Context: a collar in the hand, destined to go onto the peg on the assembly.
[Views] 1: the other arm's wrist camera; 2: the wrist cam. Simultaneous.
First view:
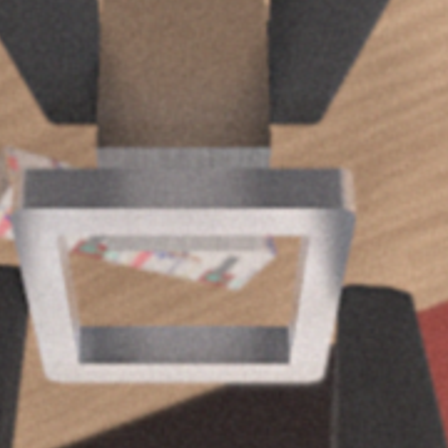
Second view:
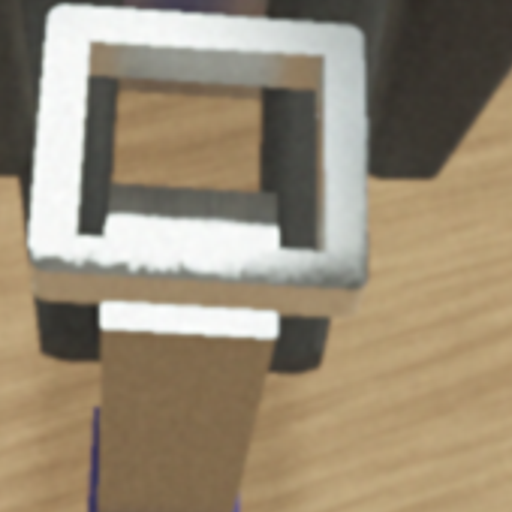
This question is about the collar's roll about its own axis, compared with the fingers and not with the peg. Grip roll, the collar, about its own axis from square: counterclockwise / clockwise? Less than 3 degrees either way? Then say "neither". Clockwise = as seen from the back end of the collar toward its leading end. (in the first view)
neither
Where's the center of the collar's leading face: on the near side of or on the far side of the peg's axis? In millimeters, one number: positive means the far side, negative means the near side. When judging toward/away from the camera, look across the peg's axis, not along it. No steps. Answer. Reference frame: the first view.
-2.3
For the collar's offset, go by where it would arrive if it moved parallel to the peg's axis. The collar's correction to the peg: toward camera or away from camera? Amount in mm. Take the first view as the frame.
Away from camera, 2.3 mm.
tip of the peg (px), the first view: (183, 203)
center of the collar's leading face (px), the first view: (183, 265)
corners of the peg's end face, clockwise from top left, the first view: (95, 147), (271, 147), (261, 251), (107, 251)
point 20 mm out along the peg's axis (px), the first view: (183, 379)
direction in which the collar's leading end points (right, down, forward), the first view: [0.00, -0.90, 0.43]
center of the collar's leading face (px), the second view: (199, 176)
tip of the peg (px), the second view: (191, 257)
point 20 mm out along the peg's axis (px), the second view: (209, 113)
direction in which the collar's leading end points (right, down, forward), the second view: [-0.06, 0.37, 0.93]
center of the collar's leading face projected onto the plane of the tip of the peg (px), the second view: (192, 237)
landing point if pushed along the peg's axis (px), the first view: (184, 187)
